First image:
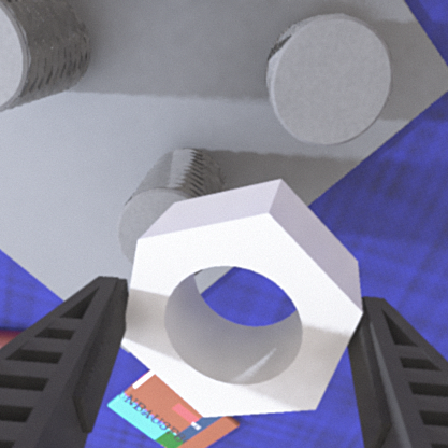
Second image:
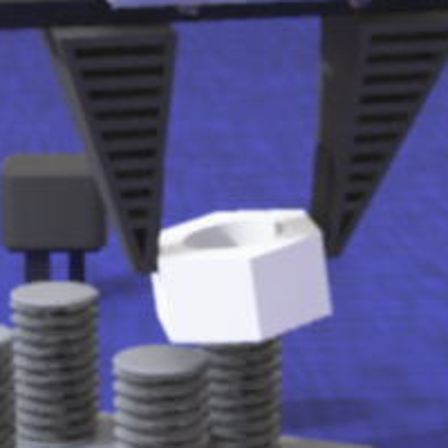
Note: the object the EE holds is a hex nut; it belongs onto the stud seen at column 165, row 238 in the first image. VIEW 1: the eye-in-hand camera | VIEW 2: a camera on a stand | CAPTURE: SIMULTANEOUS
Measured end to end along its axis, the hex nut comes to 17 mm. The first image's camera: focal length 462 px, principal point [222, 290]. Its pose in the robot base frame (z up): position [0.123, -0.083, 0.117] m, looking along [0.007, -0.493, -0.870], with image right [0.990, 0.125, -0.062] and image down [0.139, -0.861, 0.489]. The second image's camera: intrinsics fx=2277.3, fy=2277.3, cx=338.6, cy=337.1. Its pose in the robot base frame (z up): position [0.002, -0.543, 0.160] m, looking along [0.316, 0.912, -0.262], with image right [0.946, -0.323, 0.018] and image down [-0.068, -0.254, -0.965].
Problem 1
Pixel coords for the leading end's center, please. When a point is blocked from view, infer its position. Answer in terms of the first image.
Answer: [250, 277]
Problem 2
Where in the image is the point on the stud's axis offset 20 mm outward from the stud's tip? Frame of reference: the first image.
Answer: [143, 289]
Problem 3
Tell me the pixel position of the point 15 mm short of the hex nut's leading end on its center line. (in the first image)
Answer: [234, 322]
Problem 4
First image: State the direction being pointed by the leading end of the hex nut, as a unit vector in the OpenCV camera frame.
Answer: [0.21, -0.47, 0.86]
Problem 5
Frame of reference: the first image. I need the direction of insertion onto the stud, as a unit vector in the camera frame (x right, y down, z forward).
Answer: [0.06, -0.49, 0.87]
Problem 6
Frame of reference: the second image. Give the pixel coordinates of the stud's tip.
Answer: [161, 357]
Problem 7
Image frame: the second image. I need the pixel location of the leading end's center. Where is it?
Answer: [244, 315]
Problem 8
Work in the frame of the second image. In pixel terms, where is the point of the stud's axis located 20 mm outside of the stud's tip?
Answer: [161, 259]
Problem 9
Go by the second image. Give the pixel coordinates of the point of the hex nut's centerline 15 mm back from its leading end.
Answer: [234, 244]
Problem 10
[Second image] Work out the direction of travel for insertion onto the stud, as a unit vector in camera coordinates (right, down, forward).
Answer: [-0.02, 0.96, 0.26]
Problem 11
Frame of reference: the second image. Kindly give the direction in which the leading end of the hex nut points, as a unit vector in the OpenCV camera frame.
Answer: [0.12, 0.94, 0.31]
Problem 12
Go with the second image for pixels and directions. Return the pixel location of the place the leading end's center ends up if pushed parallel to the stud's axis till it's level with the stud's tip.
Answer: [243, 353]
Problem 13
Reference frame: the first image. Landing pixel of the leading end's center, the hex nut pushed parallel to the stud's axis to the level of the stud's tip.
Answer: [250, 258]
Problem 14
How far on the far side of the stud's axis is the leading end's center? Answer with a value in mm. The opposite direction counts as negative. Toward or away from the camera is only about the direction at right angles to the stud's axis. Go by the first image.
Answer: 0.3
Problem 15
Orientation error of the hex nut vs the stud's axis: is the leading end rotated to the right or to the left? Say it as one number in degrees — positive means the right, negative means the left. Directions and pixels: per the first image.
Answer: 9
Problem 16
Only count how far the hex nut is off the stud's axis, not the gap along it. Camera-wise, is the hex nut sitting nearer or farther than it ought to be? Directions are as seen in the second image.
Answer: farther
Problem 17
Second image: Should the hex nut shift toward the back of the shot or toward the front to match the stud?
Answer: Toward the front
